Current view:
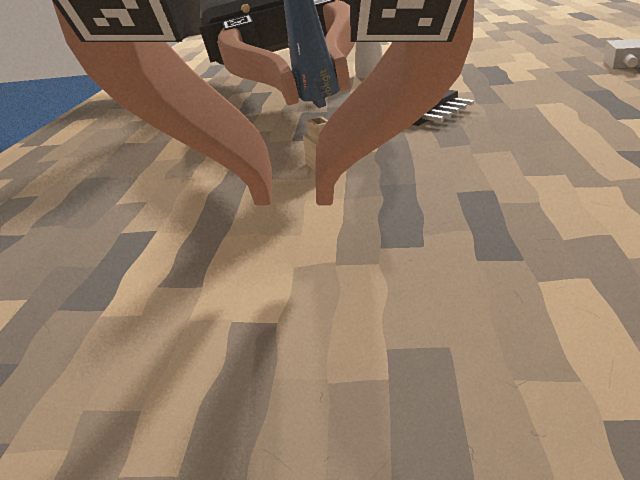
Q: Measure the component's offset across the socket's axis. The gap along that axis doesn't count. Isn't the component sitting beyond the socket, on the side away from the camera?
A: No
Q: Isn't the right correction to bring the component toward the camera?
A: No
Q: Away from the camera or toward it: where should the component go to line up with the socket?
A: Away from it
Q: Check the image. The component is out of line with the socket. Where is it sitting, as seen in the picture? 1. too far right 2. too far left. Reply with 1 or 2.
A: 1
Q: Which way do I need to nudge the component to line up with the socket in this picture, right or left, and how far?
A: Left, 1.1 mm
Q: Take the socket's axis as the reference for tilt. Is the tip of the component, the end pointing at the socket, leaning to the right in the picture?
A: Yes
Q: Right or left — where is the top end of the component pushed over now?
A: It is pushed over to the left.
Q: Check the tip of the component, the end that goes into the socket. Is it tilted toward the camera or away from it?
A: Away from it
